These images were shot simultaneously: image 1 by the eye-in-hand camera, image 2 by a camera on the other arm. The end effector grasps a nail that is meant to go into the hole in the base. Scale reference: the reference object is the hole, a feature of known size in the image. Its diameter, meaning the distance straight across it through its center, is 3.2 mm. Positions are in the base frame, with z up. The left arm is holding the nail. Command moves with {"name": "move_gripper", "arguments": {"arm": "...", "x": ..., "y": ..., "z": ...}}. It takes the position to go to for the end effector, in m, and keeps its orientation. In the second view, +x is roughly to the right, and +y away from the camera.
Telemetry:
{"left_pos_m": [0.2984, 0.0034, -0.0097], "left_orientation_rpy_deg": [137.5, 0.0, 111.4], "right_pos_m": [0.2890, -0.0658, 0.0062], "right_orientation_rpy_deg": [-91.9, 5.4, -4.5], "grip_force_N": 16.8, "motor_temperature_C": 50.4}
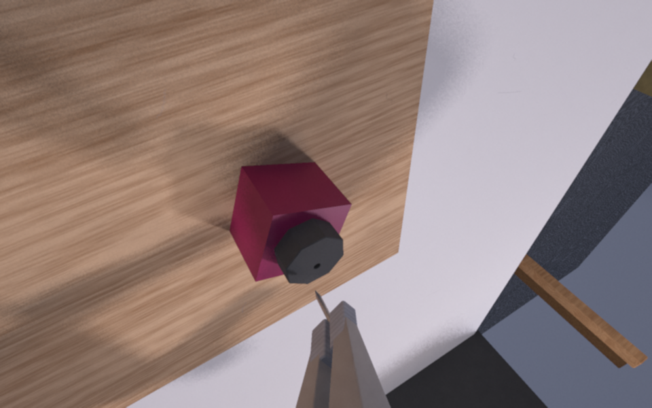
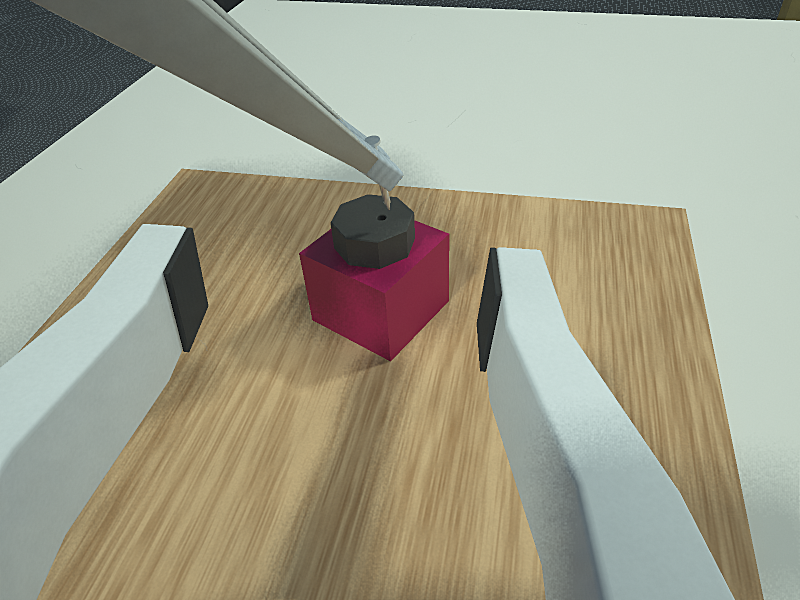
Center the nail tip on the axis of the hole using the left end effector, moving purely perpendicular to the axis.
{"name": "move_gripper", "arguments": {"arm": "left", "x": 0.2955, "y": 0.0097, "z": -0.0097}}
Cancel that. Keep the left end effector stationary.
{"name": "move_gripper", "arguments": {"arm": "left", "x": 0.2984, "y": 0.0034, "z": -0.0097}}
